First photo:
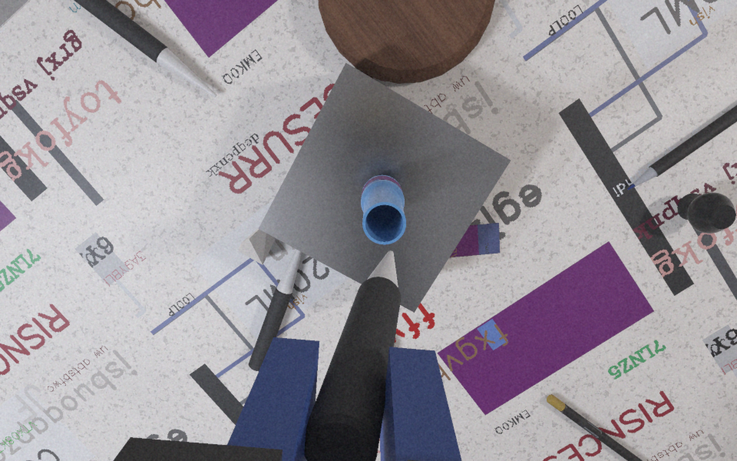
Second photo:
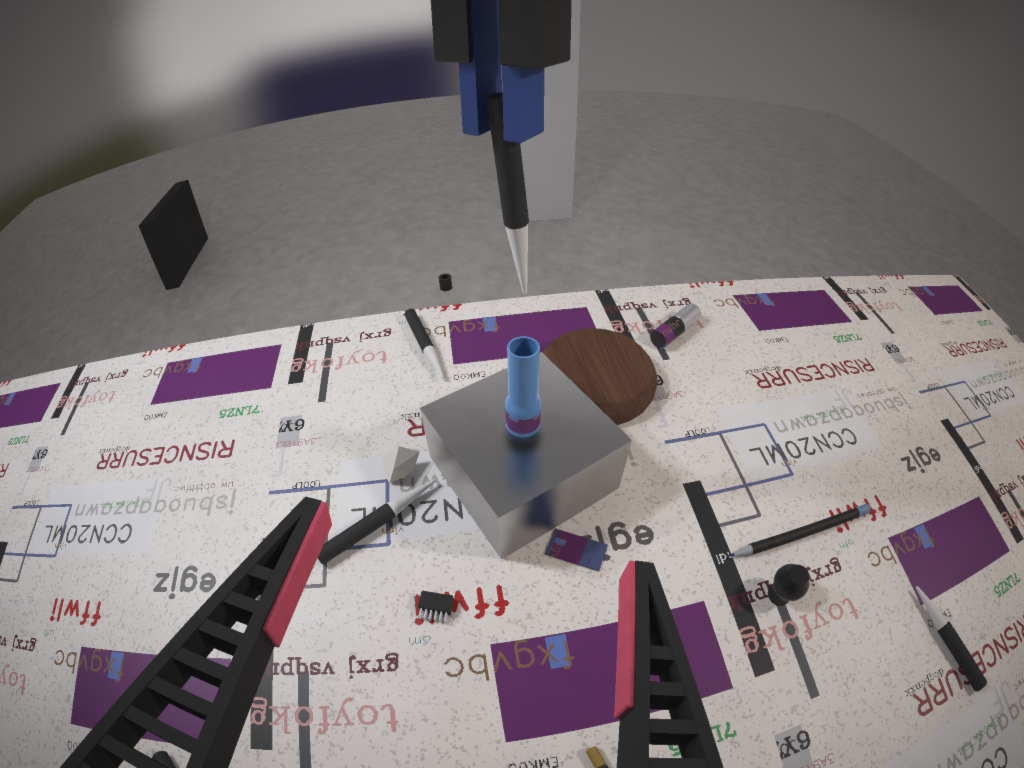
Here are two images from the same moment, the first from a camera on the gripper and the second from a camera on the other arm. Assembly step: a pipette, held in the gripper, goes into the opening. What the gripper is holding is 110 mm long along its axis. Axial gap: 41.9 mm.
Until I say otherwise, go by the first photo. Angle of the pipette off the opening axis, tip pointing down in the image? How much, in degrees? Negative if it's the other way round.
-1
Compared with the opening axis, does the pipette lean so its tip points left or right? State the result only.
right
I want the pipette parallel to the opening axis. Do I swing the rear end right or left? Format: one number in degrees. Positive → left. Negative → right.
-6
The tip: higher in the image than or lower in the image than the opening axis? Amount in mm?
lower, 2 mm
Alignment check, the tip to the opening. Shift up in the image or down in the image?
up
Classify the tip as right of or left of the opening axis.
right
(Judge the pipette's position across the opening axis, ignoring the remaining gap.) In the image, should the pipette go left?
Yes
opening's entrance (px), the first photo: (384, 223)
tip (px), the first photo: (390, 253)
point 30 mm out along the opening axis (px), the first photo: (385, 241)
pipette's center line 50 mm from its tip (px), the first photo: (376, 306)
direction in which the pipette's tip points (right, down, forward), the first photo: [0.12, -0.25, 0.96]
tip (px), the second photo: (524, 292)
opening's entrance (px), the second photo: (523, 347)
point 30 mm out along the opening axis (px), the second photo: (523, 307)
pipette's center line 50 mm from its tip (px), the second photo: (514, 210)
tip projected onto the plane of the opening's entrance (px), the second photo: (524, 349)
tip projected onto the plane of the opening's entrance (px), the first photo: (387, 226)
